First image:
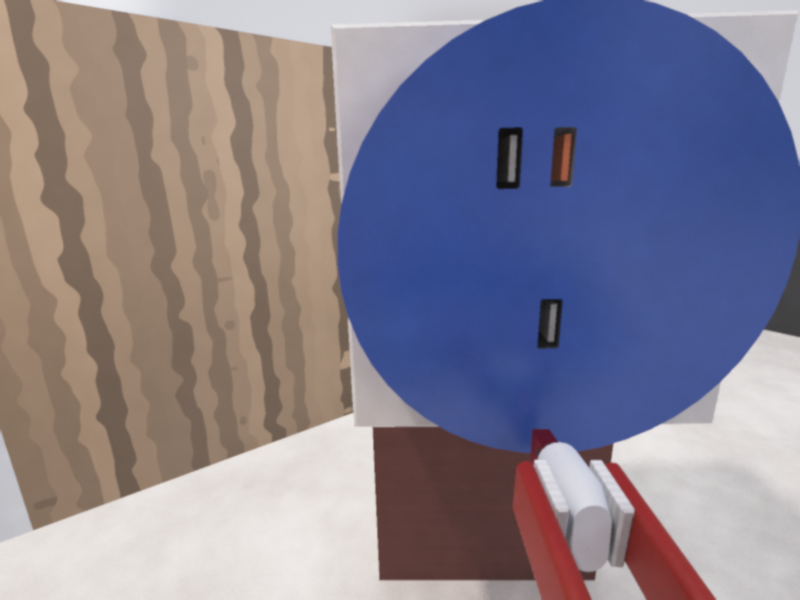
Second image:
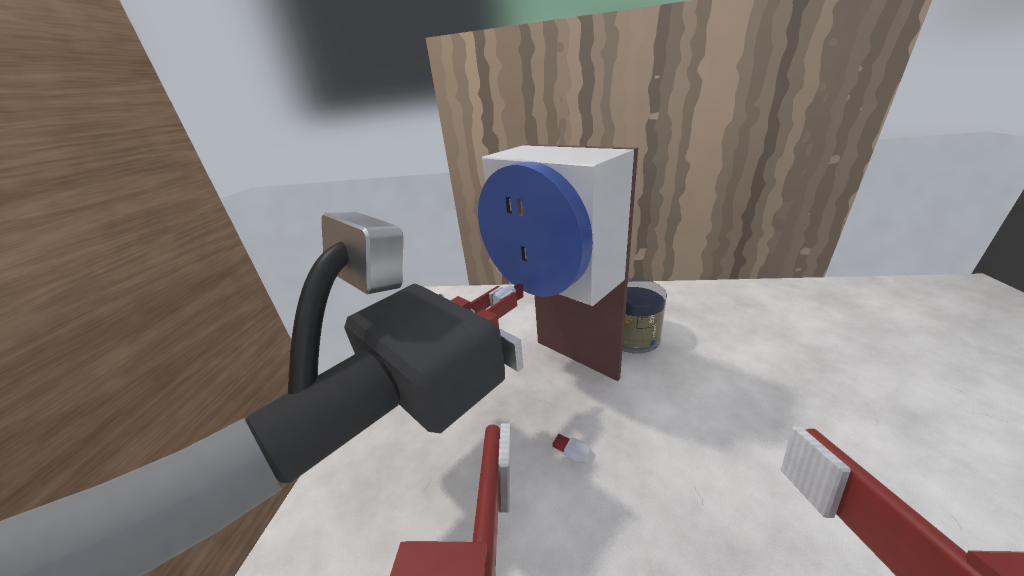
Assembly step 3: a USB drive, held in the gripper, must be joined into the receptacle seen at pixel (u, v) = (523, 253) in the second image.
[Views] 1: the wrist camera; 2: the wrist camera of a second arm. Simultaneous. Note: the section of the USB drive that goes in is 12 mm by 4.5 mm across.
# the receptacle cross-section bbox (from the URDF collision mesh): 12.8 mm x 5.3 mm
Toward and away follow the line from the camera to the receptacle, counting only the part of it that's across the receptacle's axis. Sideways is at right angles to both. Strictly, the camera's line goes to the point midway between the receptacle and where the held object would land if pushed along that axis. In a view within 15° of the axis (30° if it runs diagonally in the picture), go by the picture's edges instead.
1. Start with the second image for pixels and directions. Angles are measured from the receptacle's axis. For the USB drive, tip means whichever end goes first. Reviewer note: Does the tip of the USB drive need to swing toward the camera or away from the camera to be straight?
The tip needs to swing 4° toward the camera.
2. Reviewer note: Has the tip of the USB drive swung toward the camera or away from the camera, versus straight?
The tip has swung 4° away from the camera.
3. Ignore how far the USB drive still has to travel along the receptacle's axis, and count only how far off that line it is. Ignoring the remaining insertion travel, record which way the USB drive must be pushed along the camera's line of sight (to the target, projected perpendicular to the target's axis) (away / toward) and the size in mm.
Toward, 21 mm
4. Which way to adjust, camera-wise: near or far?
Near.
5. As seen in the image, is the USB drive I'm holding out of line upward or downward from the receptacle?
downward
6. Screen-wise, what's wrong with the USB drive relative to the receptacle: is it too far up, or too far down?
It's too far down on the screen.
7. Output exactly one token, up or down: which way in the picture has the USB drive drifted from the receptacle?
down
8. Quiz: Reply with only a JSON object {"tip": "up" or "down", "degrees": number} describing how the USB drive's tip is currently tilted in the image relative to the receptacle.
{"tip": "down", "degrees": 5}
